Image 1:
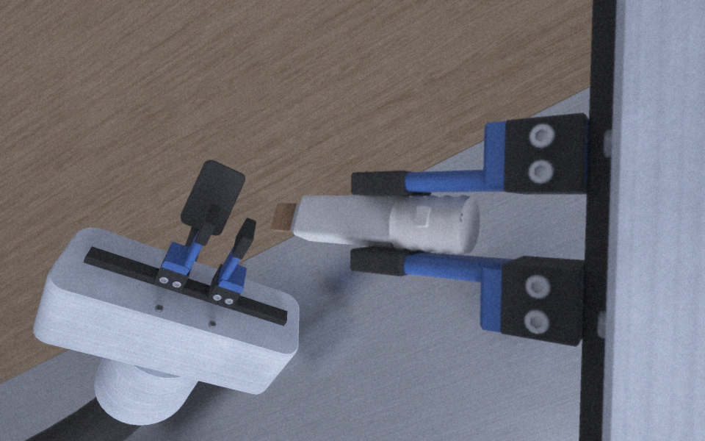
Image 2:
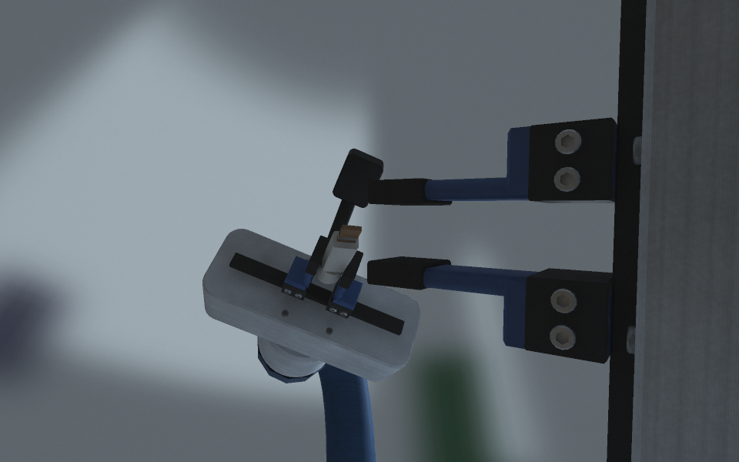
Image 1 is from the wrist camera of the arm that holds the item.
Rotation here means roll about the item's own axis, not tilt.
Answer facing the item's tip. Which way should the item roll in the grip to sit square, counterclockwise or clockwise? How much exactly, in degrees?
Clockwise, 18.9 degrees
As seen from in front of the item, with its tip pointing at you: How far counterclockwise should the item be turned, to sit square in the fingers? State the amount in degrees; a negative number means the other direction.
-18.9
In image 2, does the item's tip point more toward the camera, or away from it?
Toward
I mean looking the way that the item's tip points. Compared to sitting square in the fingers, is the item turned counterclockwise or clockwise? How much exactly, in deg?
Clockwise, 18.9 degrees
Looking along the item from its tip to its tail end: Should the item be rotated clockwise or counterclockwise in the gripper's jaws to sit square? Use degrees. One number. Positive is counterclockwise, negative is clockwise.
-18.9
